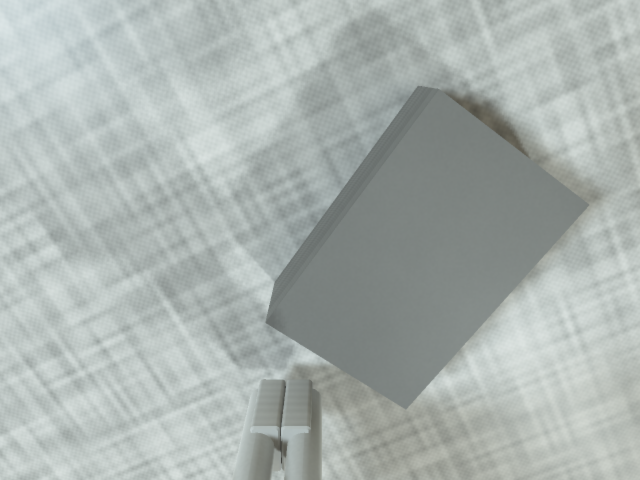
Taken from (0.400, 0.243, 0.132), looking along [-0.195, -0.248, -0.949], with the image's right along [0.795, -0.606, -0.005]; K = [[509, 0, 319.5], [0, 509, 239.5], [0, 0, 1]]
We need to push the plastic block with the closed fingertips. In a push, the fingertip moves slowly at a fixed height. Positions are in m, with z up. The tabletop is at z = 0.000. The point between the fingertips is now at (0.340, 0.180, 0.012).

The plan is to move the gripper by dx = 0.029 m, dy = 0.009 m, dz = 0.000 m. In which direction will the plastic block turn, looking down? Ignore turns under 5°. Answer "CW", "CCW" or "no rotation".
no rotation
